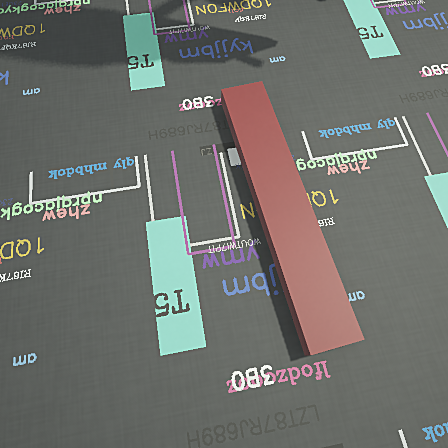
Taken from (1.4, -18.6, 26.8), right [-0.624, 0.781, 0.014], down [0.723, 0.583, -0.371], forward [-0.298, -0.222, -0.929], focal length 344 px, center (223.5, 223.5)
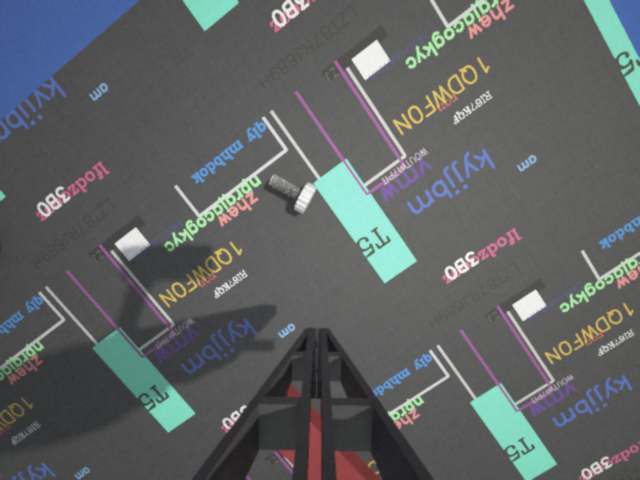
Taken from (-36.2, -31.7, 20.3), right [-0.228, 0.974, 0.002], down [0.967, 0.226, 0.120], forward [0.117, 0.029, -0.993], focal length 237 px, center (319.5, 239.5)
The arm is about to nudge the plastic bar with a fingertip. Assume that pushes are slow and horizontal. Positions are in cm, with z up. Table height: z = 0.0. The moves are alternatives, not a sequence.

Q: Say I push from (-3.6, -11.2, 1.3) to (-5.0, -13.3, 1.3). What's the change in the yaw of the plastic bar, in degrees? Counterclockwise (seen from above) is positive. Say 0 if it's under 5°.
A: 0

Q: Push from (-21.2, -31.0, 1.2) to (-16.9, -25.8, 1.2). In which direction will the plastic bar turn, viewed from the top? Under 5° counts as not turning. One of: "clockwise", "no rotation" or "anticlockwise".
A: no rotation

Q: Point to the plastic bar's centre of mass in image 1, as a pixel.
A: (280, 201)
